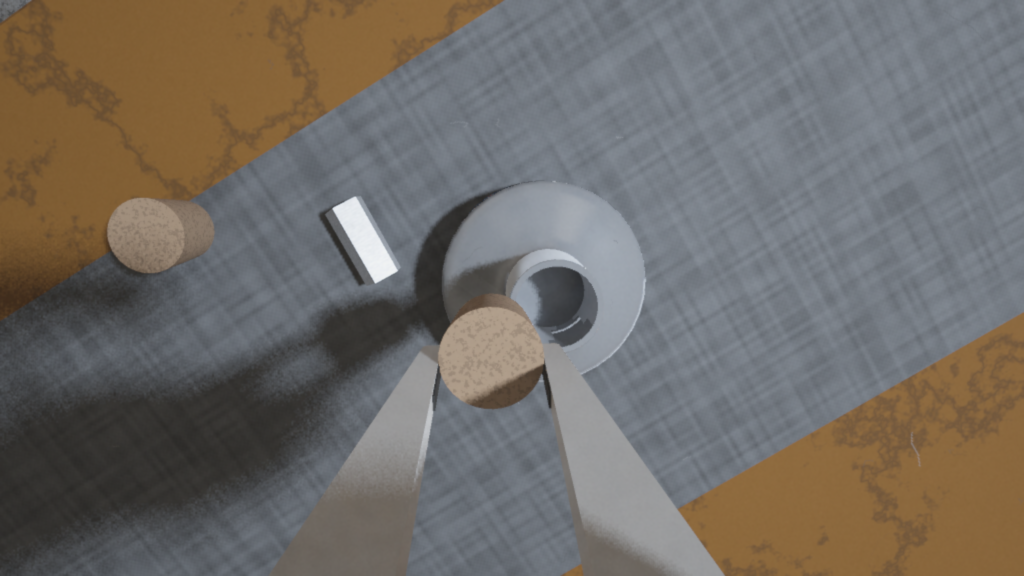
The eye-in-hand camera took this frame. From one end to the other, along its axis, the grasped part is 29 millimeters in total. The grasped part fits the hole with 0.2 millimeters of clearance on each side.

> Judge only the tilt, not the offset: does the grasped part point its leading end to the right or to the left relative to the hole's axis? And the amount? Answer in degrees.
0°
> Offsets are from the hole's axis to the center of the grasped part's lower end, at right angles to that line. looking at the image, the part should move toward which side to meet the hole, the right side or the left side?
the right side
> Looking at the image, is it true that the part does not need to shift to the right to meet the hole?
No
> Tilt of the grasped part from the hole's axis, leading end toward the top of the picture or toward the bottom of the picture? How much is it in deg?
0°
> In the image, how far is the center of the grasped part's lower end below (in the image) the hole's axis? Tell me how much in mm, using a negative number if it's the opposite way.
6.5
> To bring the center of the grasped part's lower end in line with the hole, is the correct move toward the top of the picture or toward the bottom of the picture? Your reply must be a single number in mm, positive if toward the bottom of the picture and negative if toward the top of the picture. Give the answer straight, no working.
-6.5
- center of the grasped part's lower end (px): (491, 332)
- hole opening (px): (556, 307)
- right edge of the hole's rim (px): (598, 307)
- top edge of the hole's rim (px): (557, 266)
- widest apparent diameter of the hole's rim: 83 px
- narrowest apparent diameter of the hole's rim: 80 px
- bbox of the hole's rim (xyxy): [515, 266, 598, 347]
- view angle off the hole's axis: 13°
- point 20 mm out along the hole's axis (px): (564, 321)
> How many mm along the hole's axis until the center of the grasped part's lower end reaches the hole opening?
Hard to tell from nearly end-on: roughly 0 to 13 mm. A look from the side would help.
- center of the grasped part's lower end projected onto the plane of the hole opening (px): (491, 327)
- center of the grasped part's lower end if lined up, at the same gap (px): (559, 311)
